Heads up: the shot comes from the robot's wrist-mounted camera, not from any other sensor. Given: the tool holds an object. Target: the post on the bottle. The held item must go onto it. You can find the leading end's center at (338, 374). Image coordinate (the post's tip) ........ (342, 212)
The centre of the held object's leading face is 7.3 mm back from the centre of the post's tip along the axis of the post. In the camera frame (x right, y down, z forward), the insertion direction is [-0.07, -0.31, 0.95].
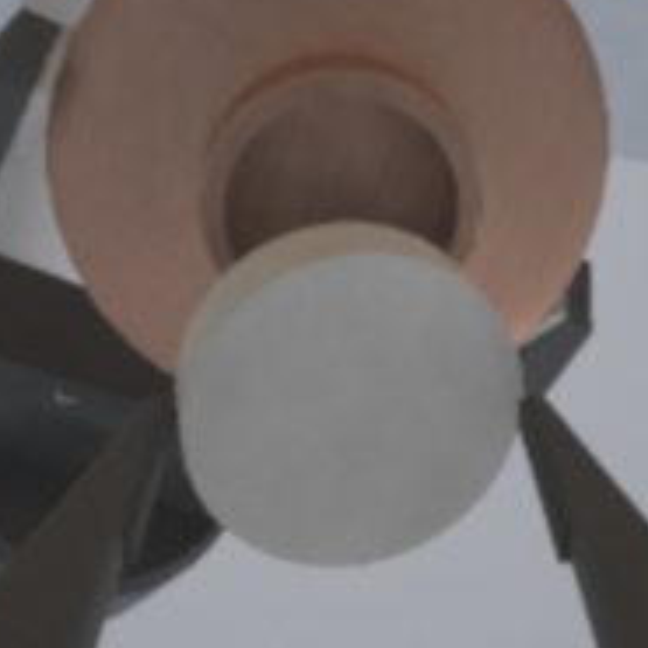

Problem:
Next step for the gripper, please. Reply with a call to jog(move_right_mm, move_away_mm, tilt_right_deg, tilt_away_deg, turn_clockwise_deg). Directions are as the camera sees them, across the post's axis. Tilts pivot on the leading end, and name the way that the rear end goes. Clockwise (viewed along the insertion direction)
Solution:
jog(4.3, -20.3, -8, -1, 0)
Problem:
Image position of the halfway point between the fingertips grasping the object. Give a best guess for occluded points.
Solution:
(346, 406)
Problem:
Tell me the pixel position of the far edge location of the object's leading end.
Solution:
(362, 509)
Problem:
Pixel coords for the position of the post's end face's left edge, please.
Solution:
(205, 235)
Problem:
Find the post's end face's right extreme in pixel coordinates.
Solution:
(478, 188)
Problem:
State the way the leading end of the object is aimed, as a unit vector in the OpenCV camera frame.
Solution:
[-0.21, -0.30, 0.93]
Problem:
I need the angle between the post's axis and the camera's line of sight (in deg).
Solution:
19°
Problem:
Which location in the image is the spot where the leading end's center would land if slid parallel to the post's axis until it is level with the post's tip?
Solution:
(335, 350)
